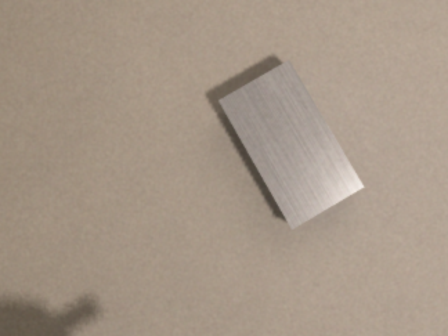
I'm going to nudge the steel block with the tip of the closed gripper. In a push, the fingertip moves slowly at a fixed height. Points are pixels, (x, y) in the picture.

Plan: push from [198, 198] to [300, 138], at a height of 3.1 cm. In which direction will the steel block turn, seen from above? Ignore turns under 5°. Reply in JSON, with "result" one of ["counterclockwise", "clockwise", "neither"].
{"result": "neither"}
